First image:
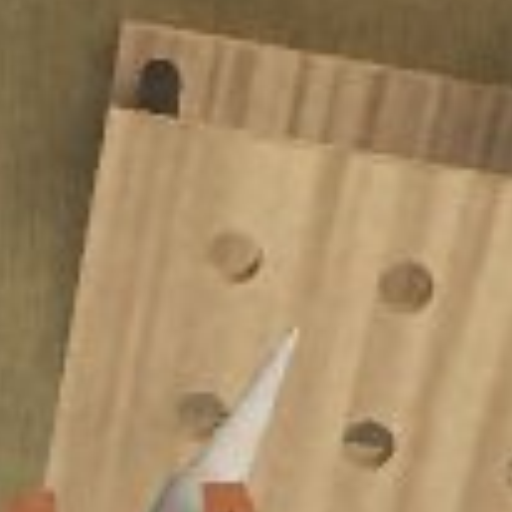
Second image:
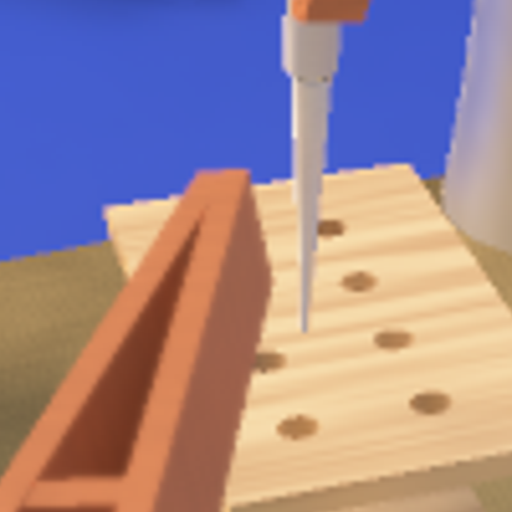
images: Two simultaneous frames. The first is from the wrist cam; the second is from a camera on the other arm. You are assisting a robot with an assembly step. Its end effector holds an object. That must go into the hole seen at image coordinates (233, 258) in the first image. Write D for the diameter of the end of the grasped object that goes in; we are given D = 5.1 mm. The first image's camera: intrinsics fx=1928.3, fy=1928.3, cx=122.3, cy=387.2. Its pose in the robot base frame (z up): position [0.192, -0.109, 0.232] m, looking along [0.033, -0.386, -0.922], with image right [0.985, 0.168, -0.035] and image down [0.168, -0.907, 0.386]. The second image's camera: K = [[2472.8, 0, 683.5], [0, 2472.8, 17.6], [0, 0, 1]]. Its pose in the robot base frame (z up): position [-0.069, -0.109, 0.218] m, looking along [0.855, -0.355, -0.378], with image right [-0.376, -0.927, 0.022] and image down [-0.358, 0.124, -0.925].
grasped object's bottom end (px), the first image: (293, 331)
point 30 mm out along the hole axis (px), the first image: (239, 369)
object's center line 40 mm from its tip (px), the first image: (208, 492)
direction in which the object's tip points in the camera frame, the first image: [0.25, -0.34, 0.91]
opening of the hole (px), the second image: (298, 427)
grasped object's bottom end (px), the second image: (304, 330)
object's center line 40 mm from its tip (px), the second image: (311, 83)
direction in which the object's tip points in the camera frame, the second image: [-0.10, 0.83, 0.55]
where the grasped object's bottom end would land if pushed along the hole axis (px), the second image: (307, 399)
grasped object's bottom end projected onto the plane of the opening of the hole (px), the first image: (288, 294)
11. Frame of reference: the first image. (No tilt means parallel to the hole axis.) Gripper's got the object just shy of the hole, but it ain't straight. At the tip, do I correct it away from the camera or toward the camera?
Toward
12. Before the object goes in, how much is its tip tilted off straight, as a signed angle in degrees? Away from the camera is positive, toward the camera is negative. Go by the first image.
+3°
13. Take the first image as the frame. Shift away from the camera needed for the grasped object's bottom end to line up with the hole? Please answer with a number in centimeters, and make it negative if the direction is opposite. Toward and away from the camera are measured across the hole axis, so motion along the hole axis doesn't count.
-0.45
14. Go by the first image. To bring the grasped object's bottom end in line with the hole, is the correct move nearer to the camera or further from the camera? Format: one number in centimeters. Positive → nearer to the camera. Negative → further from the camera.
0.45
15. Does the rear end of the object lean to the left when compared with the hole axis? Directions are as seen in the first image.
yes
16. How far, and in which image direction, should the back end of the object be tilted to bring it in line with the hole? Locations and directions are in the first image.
12° to the right
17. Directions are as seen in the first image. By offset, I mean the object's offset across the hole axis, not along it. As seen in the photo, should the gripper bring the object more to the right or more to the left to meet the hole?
It should bring it more to the left.
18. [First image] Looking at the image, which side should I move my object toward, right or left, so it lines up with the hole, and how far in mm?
Left, 5.3 mm
